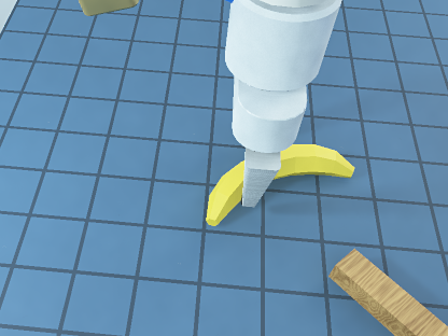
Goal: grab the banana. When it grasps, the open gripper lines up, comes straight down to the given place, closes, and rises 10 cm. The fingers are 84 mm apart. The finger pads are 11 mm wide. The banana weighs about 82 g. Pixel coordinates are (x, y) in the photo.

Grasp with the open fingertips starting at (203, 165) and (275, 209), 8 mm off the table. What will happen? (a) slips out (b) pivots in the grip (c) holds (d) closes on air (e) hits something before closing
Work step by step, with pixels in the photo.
Way in: clear.
The fingers overlap it by 20 mm from their tips.
Width at the pads: 32 mm
Once gripped, the pads press on it about 5° from head-on.
Weight: about 82 g
Center of mass: (273, 171), 40 mm horizontally from the middle of where it's gripped
The pads can hold that.
Answer: c
